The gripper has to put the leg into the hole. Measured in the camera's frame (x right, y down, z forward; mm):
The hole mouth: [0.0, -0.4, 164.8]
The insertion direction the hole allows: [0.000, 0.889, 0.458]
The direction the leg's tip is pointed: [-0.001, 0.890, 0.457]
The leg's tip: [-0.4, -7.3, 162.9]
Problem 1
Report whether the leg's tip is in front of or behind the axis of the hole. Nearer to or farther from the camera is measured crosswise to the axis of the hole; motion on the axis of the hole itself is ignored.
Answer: behind
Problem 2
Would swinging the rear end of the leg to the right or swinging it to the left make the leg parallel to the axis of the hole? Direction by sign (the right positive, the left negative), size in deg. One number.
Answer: 0
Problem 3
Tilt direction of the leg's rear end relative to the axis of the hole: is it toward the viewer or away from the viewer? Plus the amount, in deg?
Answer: 0°
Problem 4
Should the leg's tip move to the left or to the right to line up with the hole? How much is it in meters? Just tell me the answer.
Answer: right, 0.0004 m
